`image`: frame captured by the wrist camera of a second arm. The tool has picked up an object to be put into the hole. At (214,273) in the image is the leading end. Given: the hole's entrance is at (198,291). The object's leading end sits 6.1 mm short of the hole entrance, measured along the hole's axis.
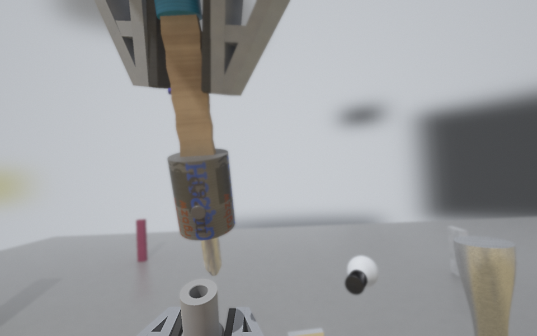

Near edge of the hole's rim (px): (198,297)
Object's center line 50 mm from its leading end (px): (187,74)
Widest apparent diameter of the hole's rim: 19 px
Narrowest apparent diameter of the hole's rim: 12 px
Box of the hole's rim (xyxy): [189, 284, 207, 297]
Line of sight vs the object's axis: 53 degrees
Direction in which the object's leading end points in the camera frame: [0.06, 0.96, 0.27]
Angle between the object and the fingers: 9 degrees
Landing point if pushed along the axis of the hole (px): (215,292)
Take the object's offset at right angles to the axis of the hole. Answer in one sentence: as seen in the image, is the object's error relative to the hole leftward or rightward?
Its error is rightward.
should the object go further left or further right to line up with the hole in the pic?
further left
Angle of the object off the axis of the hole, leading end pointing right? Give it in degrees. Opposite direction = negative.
4
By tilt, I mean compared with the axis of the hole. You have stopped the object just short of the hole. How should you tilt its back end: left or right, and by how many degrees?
Right, 4°
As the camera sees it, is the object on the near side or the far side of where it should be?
the near side
